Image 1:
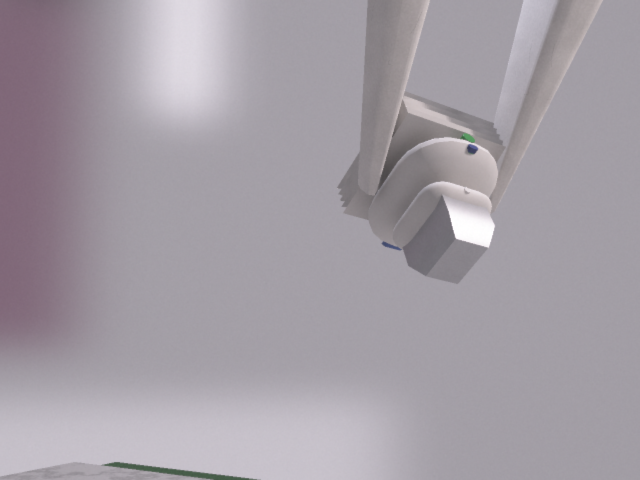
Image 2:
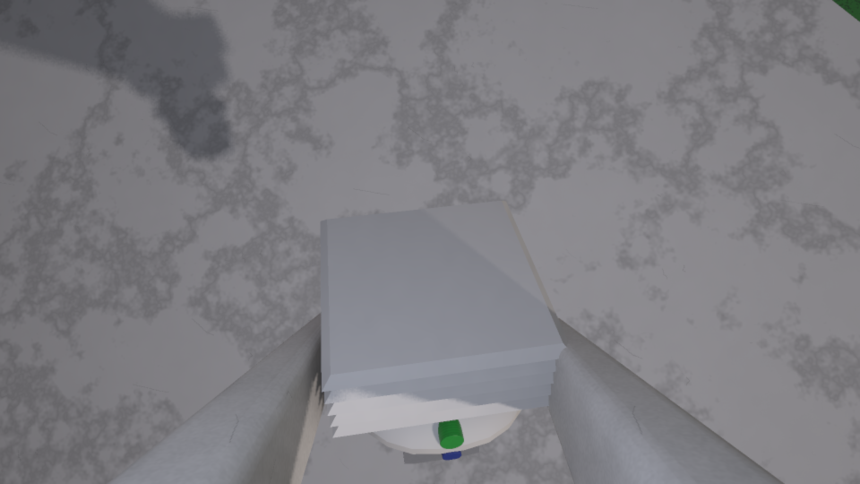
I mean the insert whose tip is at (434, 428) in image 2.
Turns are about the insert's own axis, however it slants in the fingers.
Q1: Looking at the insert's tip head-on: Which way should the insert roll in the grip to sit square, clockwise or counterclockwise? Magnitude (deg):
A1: 8° counterclockwise
